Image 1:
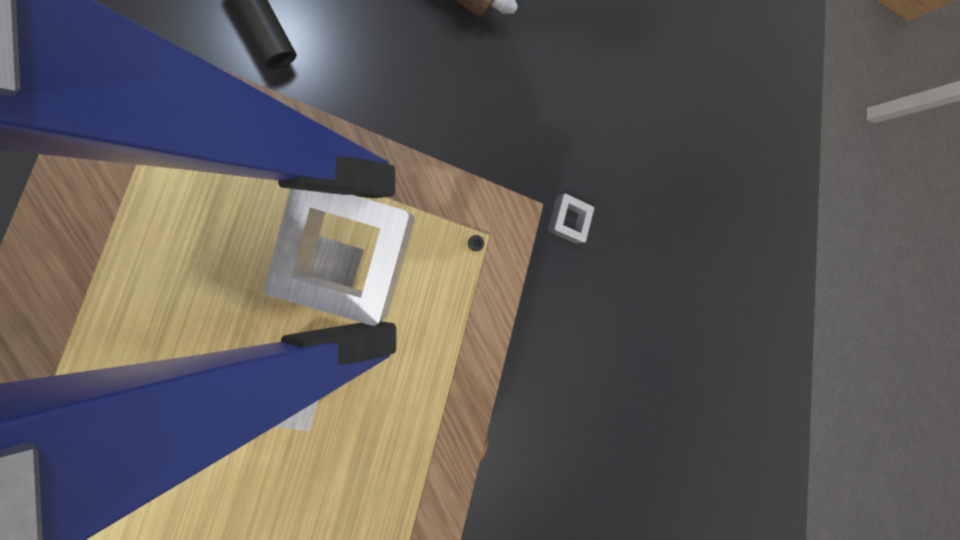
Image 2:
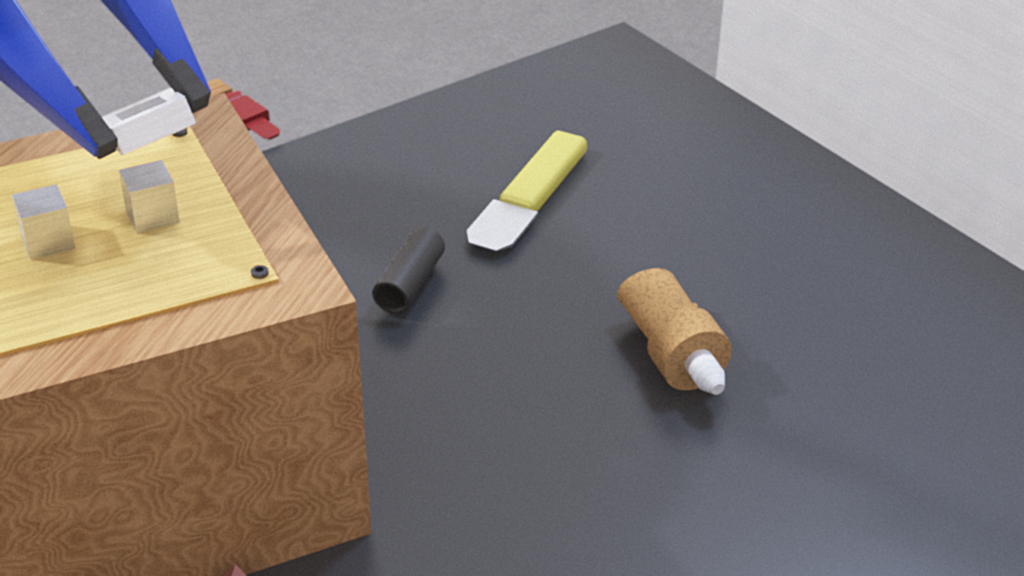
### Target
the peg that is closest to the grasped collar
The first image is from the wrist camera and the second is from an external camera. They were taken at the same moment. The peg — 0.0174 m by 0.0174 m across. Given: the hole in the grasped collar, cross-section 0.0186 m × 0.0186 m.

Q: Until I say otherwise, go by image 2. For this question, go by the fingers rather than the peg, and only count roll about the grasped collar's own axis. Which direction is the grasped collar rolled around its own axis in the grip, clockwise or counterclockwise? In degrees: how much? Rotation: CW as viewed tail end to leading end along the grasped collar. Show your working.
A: Across its leading end, its midline runs from (115, 150) to (189, 118)
Square in the fingers, that would run from (118, 151) to (185, 117)
So it's rolled about 16° clockwise
Final answer: clockwise, 16°

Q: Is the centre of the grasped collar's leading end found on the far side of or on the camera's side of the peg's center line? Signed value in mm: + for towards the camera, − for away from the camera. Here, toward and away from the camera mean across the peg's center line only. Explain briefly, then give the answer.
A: Leading end at (152, 134), peg at (146, 175)
Gap along the axis ≈ 19.3 mm
Pushed straight on, it lands at (158, 176)
Its miss has a component of 1.9 px towards the camera
Scale that way ≈ 1.4 px/mm
Offset = 1.9 / 1.4 = 1.4 mm
Final answer: 1.4

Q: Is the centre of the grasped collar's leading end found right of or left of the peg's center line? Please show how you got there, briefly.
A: Leading end at (152, 134), peg at (146, 175)
Gap along the axis ≈ 19.3 mm
Pushed straight on, it lands at (158, 176)
Its miss has a component of 12.6 px right
Scale that way ≈ 2.62 px/mm
Offset = 12.6 / 2.62 = 4.8 mm
Final answer: right

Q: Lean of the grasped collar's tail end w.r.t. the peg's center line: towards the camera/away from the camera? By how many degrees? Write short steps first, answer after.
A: If it were straight, the grasped collar would be seen about 58° from end-on
It's seen about 79° from end-on
Its tail end leans 79 - 58 = 21° away from the camera, so its leading end points towards the camera
Final answer: away, 21°

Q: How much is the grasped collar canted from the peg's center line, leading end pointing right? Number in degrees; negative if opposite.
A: 15

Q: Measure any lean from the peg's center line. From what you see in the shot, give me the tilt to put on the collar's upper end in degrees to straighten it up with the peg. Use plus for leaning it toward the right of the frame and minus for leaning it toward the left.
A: 15°
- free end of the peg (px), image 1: (329, 267)
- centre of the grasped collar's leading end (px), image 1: (348, 252)
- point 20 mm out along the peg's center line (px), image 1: (336, 265)
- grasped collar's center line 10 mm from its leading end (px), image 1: (336, 252)
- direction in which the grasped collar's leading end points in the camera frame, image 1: [0.00, -0.06, 1.00]
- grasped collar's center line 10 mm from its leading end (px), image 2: (141, 110)
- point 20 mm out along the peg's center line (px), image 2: (139, 132)
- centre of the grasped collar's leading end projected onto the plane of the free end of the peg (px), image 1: (340, 255)

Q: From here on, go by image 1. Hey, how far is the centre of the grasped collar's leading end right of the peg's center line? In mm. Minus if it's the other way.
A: 3.4

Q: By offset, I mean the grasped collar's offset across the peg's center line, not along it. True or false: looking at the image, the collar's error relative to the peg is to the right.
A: True

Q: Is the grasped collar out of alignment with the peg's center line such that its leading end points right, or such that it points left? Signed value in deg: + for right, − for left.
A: 24

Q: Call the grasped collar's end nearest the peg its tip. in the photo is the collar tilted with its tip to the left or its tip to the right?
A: right
